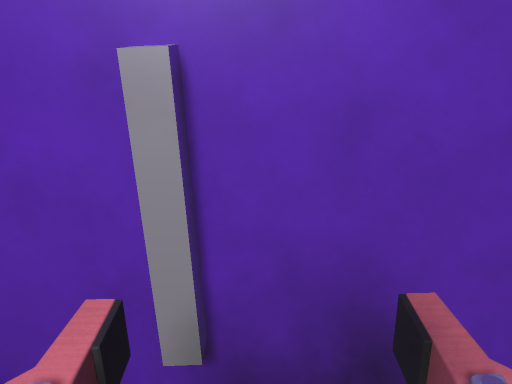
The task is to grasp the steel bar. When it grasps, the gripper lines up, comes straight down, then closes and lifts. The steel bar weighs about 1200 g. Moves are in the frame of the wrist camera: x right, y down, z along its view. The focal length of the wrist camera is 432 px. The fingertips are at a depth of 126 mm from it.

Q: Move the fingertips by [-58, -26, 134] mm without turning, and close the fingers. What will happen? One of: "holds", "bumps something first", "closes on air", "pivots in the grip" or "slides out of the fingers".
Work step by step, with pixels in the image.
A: Open fingertips: [97, 214] and [226, 211]
Their height above the table: 17 mm
Way in: clear.
The fingers overlap it by 13 mm from their tips.
Width at the pads: 25 mm
Once gripped, the pads press on it head-on.
Weight: about 1200 g
Center of mass: [170, 217], 4 mm horizontally from the middle of where it's gripped
The pads can hold that.
Answer: holds
